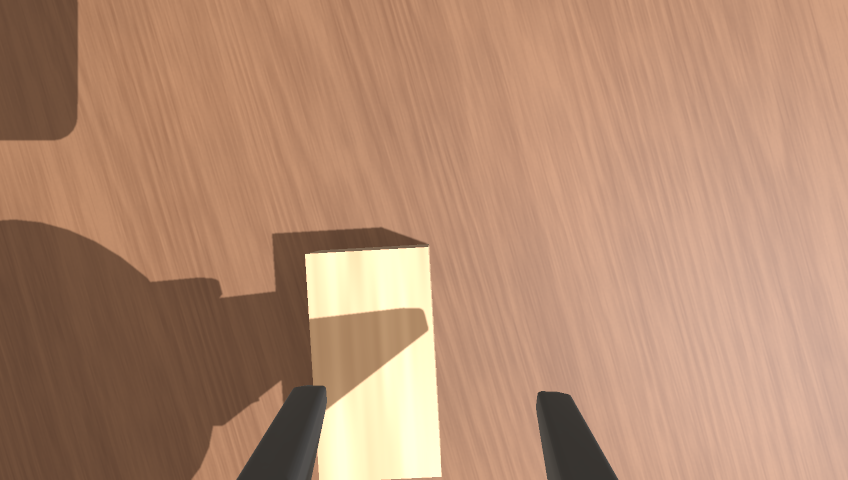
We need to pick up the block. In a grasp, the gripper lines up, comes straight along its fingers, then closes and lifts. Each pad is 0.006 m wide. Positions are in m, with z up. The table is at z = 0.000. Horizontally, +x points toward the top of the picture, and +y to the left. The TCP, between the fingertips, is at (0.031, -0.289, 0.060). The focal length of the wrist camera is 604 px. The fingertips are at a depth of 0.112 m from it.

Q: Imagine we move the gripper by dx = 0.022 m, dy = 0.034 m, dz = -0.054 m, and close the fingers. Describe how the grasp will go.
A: A finger hits the block on the way in.
